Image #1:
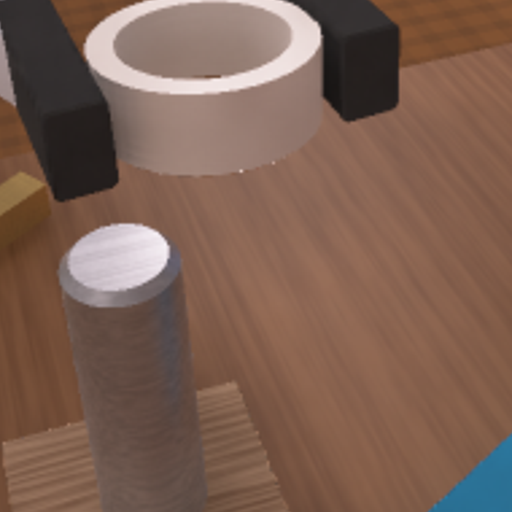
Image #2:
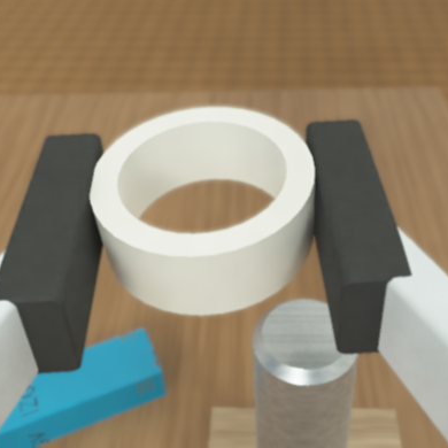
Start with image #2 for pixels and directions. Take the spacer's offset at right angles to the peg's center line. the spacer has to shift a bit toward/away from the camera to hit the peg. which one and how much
toward, 2.5 mm

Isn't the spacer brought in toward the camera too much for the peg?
No

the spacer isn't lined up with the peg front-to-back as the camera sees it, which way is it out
back, away from the camera

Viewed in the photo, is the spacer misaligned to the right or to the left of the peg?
Left

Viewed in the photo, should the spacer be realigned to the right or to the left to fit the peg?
Right

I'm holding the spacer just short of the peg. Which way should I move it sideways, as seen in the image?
Right.

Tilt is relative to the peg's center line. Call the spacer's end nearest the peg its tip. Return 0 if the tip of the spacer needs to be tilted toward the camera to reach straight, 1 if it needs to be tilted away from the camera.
0

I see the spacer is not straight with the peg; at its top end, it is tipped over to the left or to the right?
It is tipped to the left.

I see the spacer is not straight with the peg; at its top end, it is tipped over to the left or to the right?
It is tipped to the left.
